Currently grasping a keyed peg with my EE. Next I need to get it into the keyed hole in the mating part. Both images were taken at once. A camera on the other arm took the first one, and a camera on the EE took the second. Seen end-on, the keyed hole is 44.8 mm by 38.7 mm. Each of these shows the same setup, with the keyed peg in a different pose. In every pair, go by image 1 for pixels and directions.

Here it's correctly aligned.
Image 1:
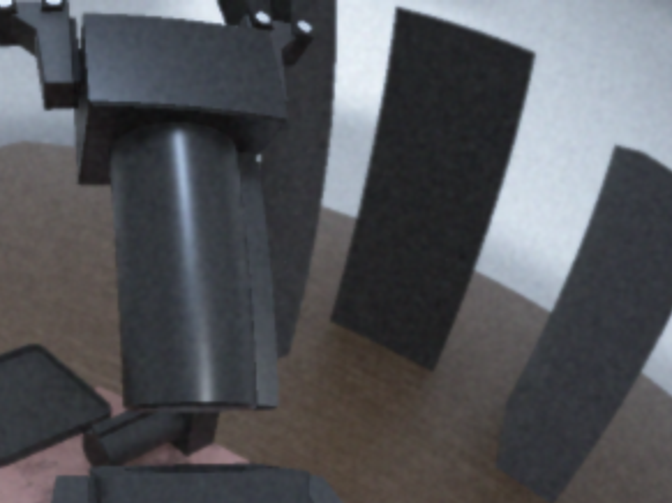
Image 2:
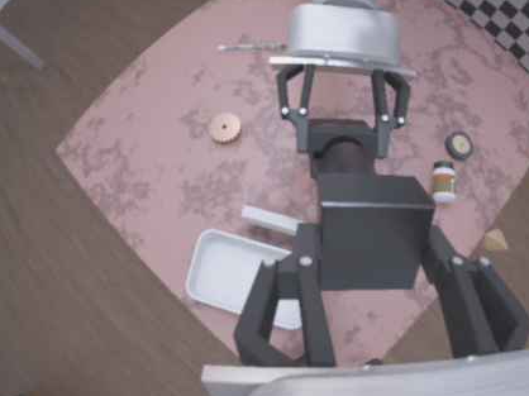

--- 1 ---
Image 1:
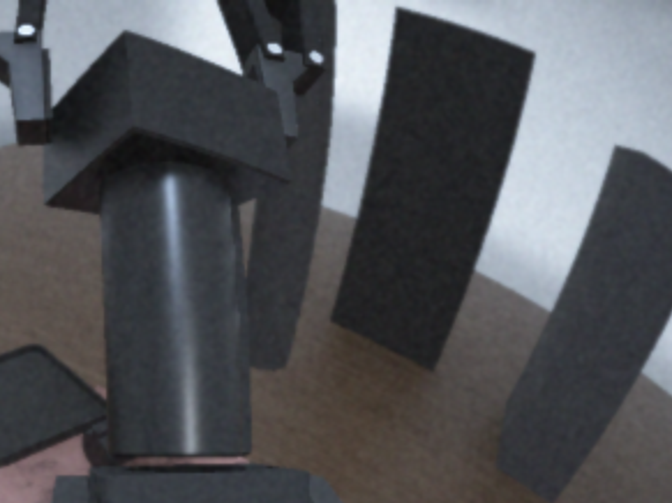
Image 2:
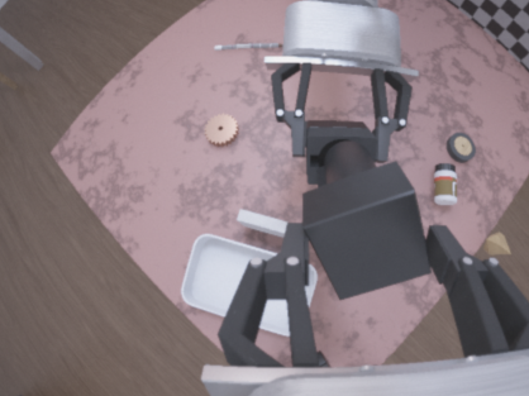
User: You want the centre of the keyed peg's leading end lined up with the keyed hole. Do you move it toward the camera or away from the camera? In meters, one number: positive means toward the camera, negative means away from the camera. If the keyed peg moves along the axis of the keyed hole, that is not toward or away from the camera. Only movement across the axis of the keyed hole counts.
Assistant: -0.0014
